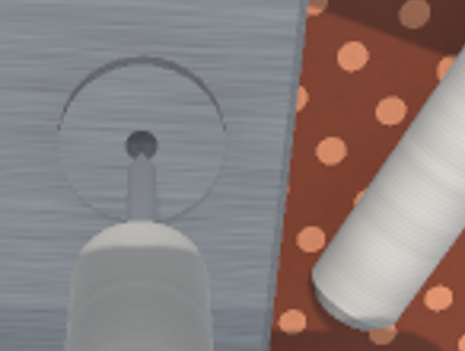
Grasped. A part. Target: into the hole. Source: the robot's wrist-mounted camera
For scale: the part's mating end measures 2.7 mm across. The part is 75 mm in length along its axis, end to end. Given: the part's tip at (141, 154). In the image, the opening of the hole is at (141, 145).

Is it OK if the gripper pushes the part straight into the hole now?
Yes. It's lined up and straight, so slide it straight in.
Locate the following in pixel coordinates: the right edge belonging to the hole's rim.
(157, 145)
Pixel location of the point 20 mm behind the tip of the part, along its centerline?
(140, 247)
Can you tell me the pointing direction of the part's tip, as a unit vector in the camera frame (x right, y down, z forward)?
[0.02, -0.56, 0.83]
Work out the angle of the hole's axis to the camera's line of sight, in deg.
23
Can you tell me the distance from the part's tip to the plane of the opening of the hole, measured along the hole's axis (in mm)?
2.4
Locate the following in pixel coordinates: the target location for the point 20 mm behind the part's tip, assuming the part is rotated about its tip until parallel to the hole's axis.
(143, 247)
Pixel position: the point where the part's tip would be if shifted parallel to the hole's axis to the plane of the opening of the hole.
(141, 144)
